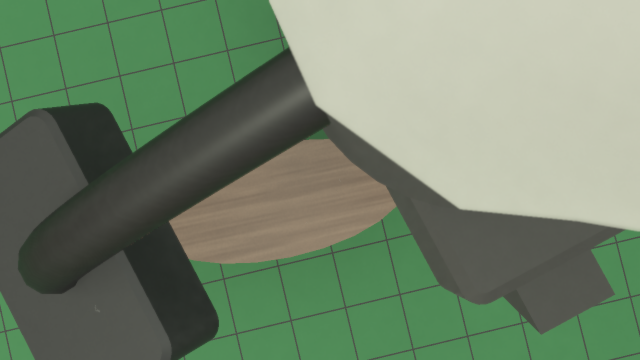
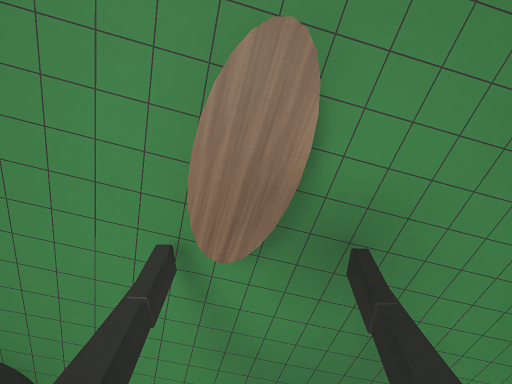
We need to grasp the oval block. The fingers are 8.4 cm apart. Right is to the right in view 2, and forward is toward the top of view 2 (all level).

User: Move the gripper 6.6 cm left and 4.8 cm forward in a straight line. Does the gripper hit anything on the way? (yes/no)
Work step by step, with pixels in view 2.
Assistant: Path of the gripper's tip: (261, 259) to (102, 166)
Height above the table: 1.1 cm to 1.1 cm
After 4.3 cm, a finger hits the oval block at (281, 214).
Answer: yes
